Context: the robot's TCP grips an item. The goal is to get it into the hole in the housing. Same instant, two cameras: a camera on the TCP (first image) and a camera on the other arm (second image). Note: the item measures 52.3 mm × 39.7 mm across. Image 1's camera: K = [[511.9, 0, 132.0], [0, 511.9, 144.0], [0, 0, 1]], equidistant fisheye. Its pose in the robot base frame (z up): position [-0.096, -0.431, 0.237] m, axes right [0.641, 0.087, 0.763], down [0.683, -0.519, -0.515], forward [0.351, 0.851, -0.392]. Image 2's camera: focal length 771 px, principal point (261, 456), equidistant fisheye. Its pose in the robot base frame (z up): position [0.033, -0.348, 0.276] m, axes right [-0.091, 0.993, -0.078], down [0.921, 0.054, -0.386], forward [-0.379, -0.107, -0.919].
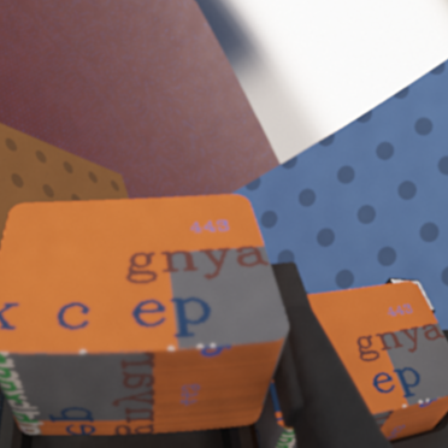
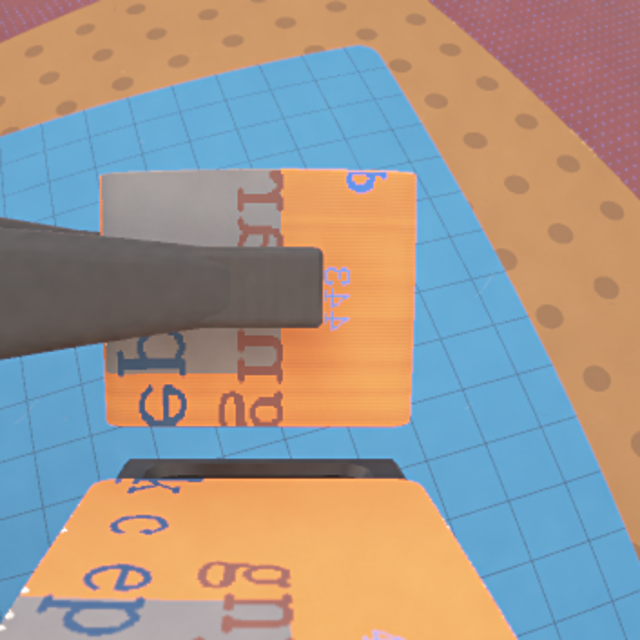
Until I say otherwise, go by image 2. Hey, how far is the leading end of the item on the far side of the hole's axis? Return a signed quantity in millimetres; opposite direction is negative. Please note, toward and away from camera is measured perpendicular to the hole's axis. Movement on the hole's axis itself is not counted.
-3.7
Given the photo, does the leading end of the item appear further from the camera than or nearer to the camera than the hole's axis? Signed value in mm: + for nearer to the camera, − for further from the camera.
3.7
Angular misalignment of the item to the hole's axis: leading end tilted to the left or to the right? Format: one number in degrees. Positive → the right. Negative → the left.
0.0
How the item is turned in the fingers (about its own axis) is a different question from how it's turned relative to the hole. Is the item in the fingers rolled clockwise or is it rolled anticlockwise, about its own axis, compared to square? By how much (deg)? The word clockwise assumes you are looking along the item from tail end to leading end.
0.0°
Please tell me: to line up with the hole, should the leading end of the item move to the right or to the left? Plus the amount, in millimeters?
Left, 0.1 mm
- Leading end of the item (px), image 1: (135, 358)
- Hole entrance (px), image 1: (123, 403)
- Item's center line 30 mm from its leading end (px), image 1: (132, 271)
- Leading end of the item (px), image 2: (258, 388)
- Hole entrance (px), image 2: (257, 510)
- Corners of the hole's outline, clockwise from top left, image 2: (157, 466), (359, 466), (405, 575), (109, 575)
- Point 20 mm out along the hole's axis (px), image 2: (257, 395)
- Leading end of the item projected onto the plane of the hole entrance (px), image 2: (258, 518)
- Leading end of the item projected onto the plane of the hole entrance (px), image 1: (138, 402)
